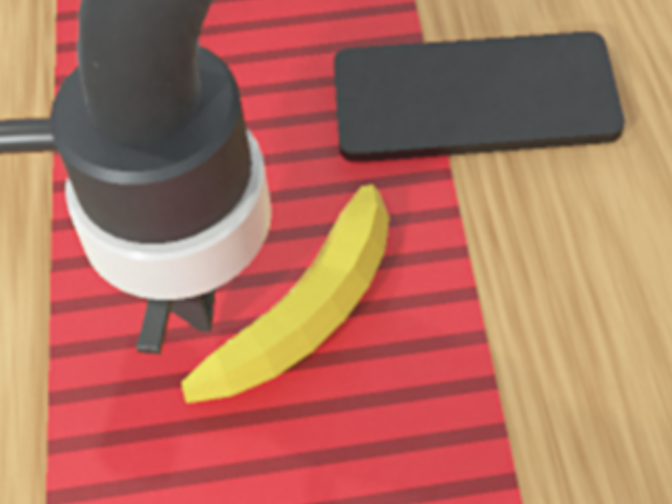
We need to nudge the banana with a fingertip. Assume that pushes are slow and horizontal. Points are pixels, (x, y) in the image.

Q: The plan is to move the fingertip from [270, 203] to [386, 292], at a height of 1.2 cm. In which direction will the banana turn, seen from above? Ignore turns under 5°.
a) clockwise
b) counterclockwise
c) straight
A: a
